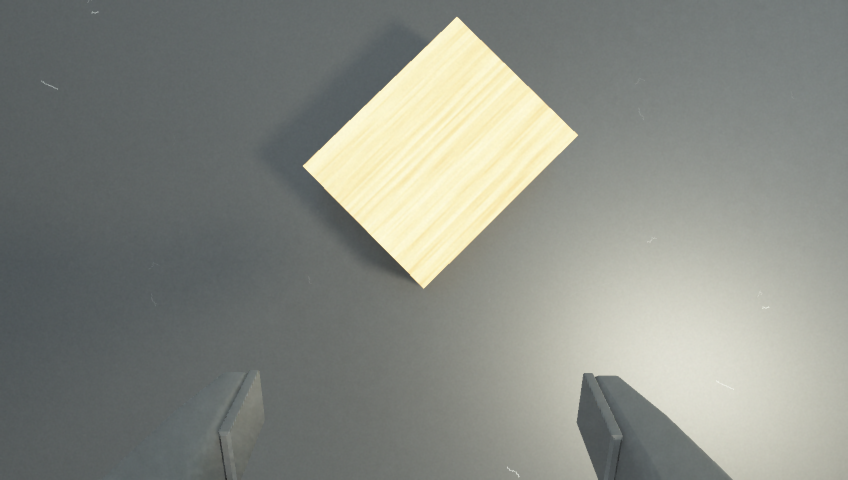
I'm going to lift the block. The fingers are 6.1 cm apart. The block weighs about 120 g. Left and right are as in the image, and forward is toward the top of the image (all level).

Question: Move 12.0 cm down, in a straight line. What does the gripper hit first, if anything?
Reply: Nothing

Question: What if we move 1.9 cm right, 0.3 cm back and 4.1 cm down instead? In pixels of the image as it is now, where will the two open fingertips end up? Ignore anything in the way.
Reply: (376, 373) and (605, 375)

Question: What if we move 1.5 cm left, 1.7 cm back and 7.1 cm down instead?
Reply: (277, 401) and (469, 403)

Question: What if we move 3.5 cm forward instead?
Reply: (266, 213) and (576, 216)

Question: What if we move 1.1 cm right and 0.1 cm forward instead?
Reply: (321, 390) and (637, 393)

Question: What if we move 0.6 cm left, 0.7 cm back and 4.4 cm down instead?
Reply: (288, 384) and (512, 386)

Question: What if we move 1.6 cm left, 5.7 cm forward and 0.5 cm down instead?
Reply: (197, 109) and (490, 112)
